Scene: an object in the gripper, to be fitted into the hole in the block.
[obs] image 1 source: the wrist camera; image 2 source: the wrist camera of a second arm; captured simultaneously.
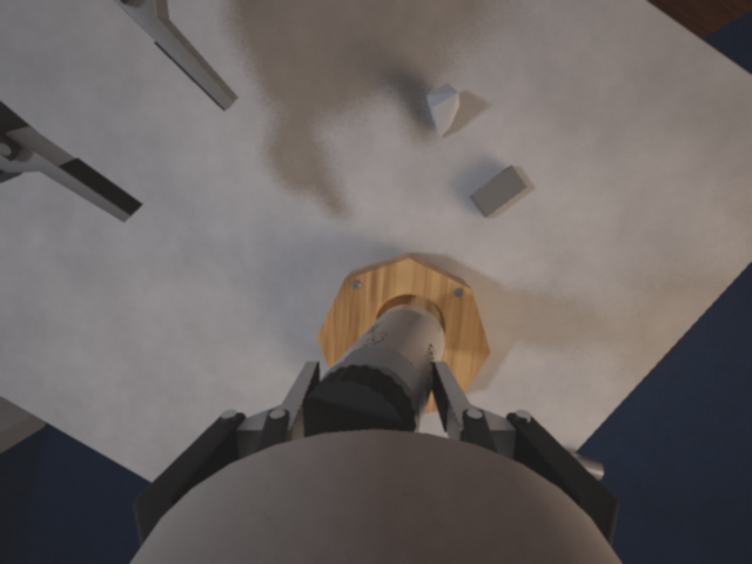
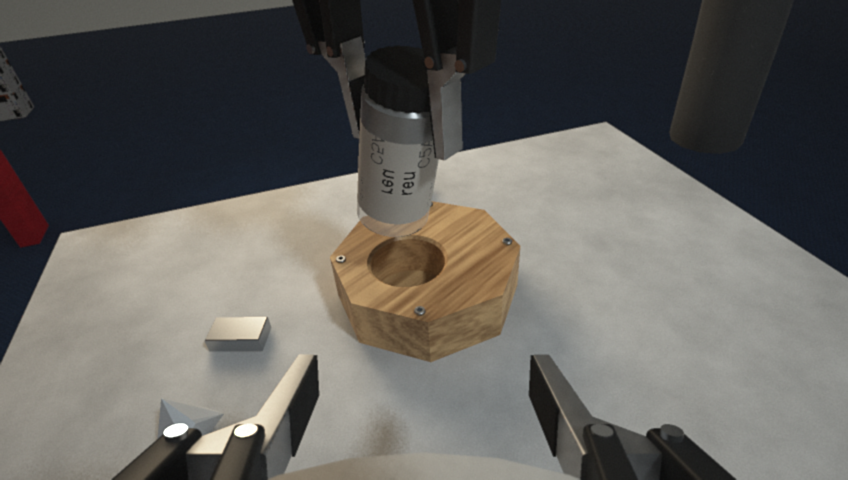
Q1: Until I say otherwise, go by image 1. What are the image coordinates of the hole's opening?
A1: [408, 327]
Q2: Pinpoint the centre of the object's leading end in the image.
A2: [409, 337]
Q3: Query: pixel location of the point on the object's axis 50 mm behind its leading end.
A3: [385, 377]
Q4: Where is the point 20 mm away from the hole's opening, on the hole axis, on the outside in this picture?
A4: [408, 338]
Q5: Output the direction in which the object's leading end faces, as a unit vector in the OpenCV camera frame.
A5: [0.31, -0.21, 0.93]
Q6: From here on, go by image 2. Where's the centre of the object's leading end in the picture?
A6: [392, 213]
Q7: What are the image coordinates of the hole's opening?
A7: [407, 259]
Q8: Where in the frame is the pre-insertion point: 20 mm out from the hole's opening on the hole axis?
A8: [405, 234]
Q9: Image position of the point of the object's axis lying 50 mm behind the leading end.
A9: [400, 141]
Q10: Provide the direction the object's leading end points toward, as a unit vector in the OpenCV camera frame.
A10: [-0.13, 0.69, 0.71]
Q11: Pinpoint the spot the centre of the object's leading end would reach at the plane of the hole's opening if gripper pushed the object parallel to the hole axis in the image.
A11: [398, 266]
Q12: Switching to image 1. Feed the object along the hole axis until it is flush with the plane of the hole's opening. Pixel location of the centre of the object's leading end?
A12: [408, 316]
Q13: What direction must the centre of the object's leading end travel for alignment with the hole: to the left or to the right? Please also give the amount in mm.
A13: left, 0.7 mm
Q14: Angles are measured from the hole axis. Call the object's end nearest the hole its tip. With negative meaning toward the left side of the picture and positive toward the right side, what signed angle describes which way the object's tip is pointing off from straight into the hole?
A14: +13°
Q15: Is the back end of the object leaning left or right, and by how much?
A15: Left, 13°
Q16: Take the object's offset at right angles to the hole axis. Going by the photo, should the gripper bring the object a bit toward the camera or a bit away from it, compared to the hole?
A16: A bit away from the camera, 8.3 mm.
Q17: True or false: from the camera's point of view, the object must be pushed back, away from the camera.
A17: True
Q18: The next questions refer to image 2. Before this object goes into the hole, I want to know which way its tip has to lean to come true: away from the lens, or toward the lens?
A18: Toward the lens
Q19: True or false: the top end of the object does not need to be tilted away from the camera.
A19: False
